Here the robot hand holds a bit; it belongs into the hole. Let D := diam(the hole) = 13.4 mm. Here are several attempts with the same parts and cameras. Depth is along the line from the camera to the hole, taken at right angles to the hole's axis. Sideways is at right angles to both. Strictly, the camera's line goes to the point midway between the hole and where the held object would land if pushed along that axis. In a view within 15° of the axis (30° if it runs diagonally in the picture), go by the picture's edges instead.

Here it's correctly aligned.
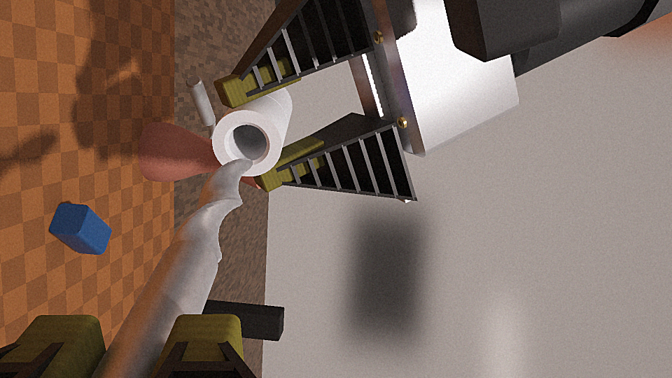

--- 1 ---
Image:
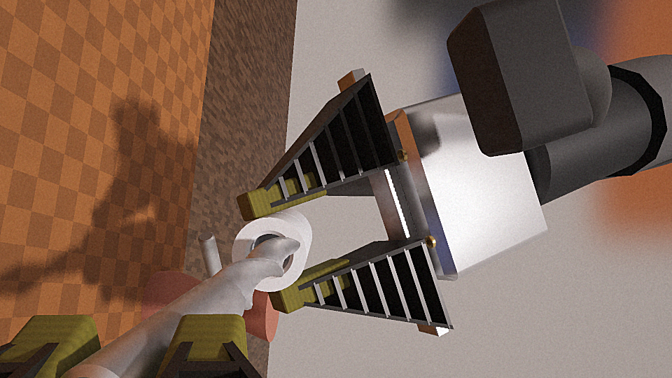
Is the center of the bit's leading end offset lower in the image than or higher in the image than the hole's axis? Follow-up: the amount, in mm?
Higher, 2.3 mm
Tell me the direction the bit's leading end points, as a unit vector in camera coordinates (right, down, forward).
[0.15, -0.09, 0.98]

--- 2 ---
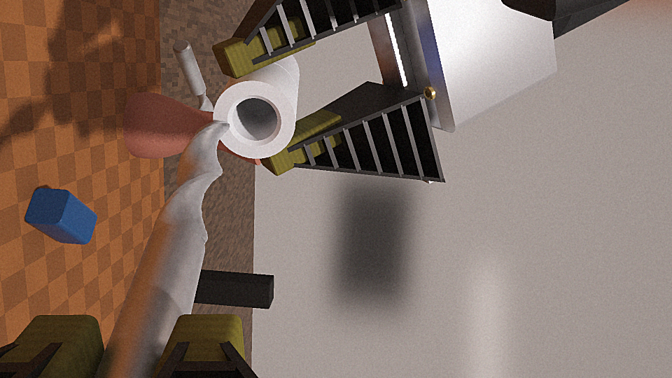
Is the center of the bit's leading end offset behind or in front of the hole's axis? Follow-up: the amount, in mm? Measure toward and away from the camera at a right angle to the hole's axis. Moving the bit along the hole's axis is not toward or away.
Behind, 7.3 mm
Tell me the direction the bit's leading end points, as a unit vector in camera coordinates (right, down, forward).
[-0.08, -0.53, 0.84]

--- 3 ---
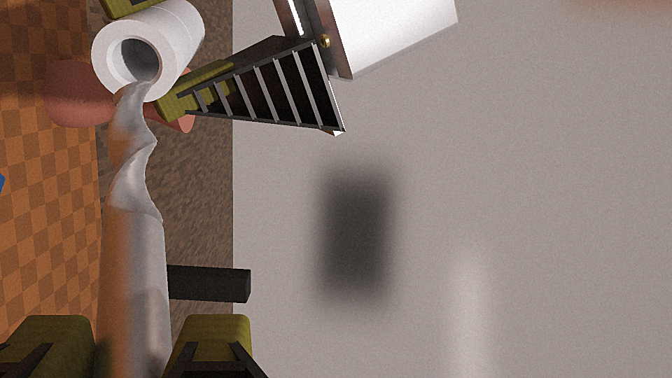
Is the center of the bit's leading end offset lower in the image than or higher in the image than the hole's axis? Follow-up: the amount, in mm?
Lower, 4.6 mm
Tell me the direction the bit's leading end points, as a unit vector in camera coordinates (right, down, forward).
[-0.29, -0.64, 0.71]

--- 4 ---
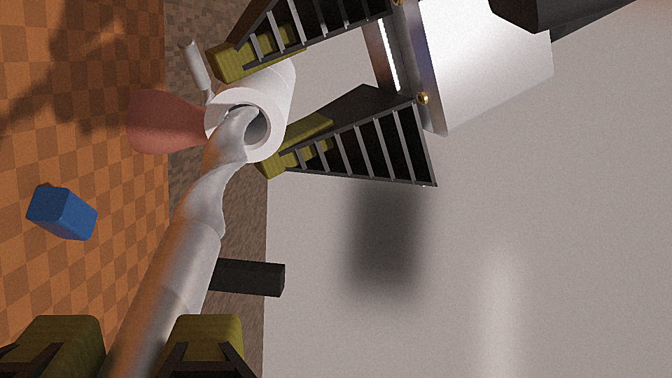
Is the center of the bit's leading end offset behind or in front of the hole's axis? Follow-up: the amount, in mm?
In front, 4.1 mm
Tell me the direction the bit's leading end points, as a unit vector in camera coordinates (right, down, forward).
[0.02, -0.58, 0.81]

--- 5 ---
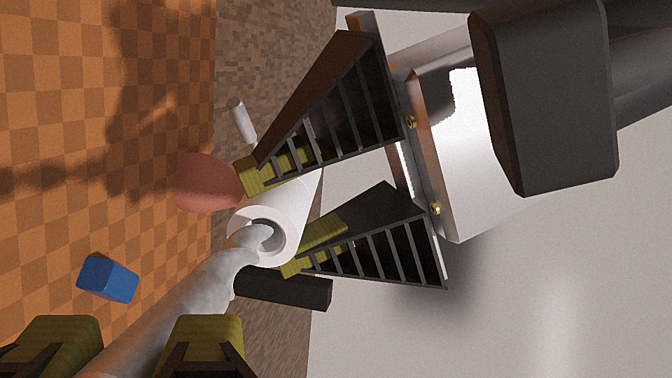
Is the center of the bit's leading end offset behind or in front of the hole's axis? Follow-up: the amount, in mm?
In front, 2.9 mm
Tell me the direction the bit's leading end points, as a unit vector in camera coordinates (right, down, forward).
[0.05, -0.15, 0.99]

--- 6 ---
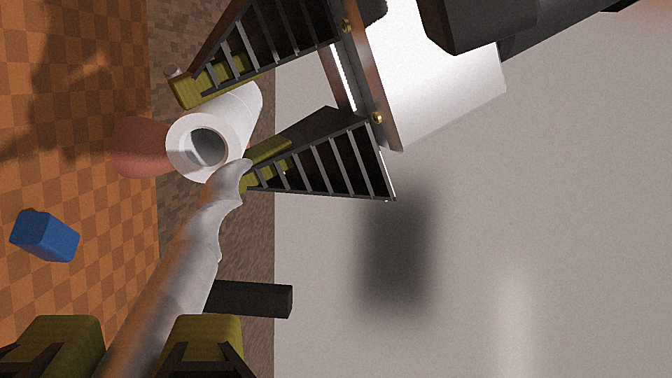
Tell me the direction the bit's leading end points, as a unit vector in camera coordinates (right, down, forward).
[-0.01, -0.40, 0.92]
